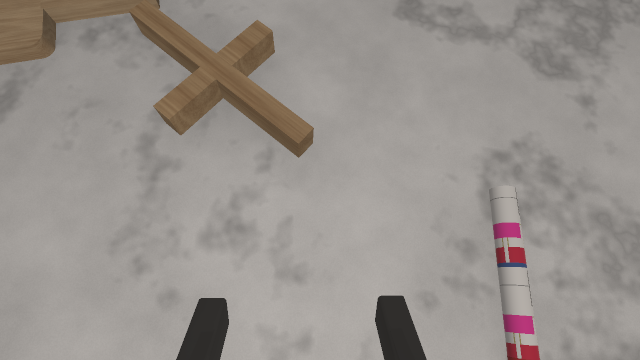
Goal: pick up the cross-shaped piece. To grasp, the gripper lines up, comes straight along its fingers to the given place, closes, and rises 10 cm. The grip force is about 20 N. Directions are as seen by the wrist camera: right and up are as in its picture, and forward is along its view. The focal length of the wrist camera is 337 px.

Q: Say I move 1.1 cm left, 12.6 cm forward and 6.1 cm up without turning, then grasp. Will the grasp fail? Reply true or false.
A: true
